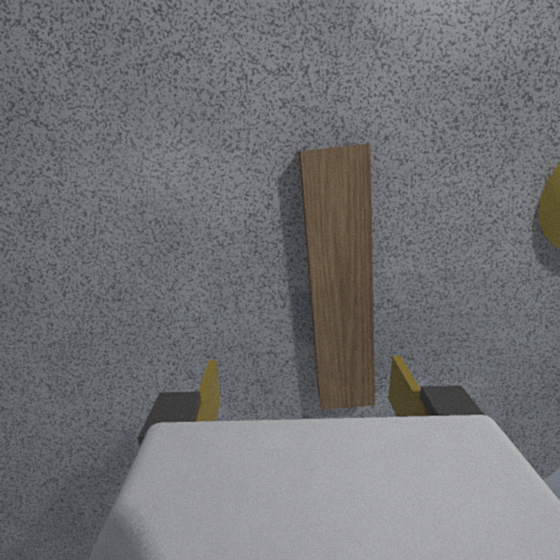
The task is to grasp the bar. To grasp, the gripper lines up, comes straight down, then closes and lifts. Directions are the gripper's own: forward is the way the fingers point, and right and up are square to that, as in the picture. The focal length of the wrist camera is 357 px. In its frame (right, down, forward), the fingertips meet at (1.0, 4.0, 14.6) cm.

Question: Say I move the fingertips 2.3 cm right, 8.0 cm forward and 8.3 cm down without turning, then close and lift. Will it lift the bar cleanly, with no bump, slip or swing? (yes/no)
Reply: no
